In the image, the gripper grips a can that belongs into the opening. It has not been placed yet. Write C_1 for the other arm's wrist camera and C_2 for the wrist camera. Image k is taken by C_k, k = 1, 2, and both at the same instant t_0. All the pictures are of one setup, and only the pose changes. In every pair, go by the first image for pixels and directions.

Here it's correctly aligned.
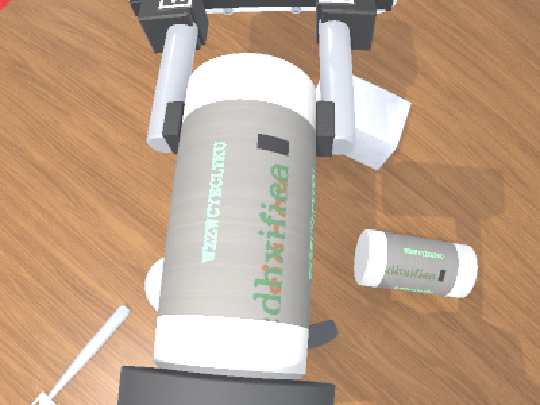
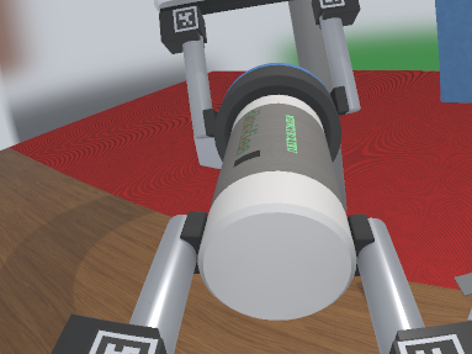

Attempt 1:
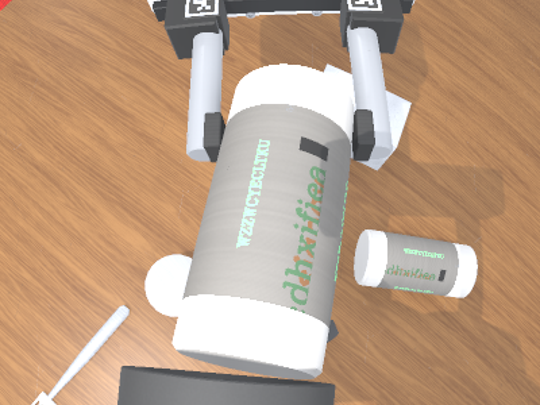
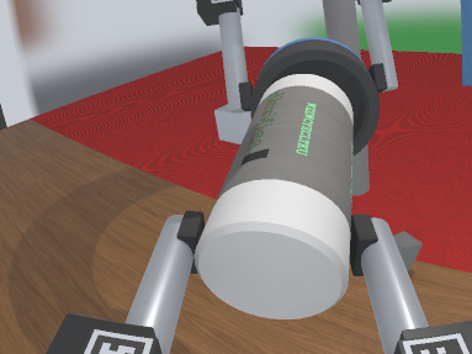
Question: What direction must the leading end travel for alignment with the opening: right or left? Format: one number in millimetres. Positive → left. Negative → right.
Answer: 5
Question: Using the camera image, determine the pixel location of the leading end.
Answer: x=245, y=365

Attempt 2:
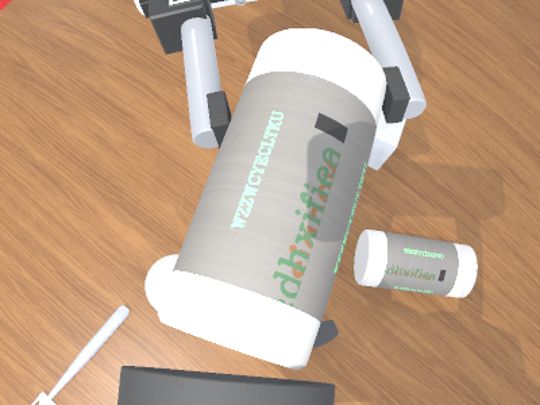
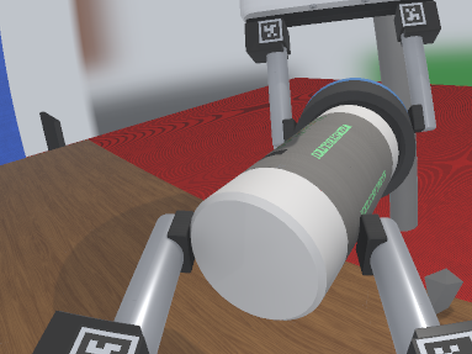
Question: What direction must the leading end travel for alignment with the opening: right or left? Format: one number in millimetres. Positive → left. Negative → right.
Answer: -1
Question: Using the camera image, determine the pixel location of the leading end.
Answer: x=229, y=346
